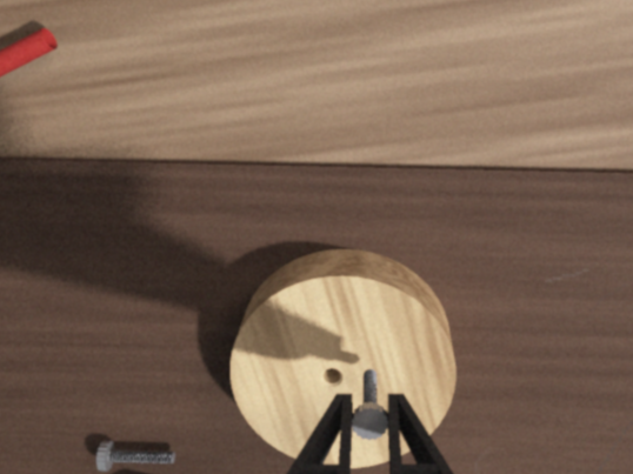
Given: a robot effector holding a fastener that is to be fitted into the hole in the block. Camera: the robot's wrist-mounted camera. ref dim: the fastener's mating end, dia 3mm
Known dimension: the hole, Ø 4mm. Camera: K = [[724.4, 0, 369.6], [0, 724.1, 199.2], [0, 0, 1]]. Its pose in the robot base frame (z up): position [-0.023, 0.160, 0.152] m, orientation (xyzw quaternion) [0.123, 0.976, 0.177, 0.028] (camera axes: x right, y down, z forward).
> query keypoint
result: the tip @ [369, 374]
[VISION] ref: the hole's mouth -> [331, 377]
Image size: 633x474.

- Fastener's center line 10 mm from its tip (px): [370, 400]
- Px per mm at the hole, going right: 4.4
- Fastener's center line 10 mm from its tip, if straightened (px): [369, 403]
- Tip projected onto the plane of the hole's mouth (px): [370, 361]

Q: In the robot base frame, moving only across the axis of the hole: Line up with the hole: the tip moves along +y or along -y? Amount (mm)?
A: 1.9 mm +y

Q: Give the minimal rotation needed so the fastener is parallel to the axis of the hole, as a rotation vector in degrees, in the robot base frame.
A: [-3, 2, 0]

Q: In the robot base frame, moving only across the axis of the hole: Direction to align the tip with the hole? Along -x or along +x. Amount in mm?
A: 9.4 mm +x

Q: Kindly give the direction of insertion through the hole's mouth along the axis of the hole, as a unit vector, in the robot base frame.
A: [0.00, 0.00, -1.00]

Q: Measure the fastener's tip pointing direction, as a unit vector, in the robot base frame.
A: [0.03, 0.06, -1.00]

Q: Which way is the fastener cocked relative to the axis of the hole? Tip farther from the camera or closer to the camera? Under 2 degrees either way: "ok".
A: Farther

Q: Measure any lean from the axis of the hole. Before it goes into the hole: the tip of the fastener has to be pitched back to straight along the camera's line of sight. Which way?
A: Toward the lens

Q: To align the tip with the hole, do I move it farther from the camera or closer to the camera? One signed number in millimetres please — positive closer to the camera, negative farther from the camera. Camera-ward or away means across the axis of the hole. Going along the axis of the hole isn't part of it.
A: -4.8

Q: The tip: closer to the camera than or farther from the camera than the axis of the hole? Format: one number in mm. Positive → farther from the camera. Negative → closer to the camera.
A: -4.8
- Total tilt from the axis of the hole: 4 degrees
